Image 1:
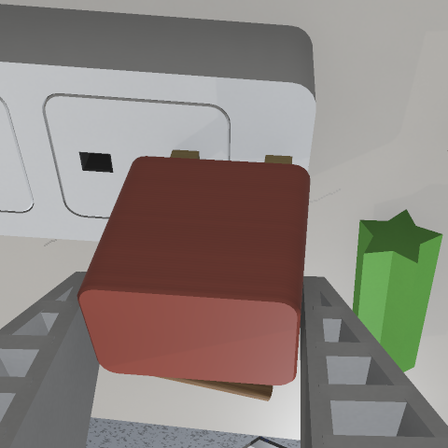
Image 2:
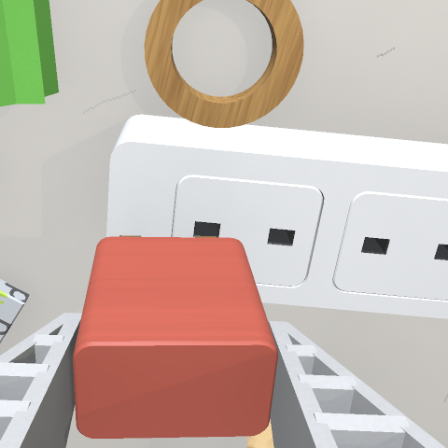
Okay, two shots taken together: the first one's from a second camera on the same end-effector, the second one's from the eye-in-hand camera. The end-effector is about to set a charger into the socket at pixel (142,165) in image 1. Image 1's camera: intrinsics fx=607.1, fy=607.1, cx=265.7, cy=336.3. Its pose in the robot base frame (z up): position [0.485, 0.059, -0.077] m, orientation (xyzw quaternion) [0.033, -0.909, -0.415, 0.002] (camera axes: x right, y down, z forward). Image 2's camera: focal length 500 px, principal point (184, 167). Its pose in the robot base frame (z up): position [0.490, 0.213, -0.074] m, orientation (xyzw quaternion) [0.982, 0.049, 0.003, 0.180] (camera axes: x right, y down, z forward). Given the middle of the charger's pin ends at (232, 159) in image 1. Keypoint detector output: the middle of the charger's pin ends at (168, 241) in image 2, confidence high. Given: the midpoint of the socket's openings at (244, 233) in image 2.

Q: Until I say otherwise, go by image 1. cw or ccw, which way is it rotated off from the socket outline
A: ccw
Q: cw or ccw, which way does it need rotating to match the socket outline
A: cw
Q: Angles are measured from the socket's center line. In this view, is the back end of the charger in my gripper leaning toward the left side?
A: Yes
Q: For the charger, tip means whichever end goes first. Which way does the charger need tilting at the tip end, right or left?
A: Left
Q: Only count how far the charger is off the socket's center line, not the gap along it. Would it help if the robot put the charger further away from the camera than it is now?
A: Yes
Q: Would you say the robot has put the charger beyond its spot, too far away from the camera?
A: No
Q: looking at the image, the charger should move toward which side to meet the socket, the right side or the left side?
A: the left side
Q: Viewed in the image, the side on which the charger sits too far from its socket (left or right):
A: Right
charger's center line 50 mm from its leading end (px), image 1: (198, 311)
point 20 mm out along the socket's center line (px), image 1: (127, 216)
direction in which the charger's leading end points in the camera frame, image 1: [0.09, -0.75, 0.66]
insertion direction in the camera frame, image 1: [0.02, -0.75, 0.66]
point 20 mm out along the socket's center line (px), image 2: (251, 271)
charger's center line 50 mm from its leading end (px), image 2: (174, 365)
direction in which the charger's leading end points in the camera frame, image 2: [-0.05, -0.36, 0.93]
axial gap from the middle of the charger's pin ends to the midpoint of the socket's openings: 1.1 mm
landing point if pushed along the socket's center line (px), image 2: (168, 239)
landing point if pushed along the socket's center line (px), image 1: (233, 156)
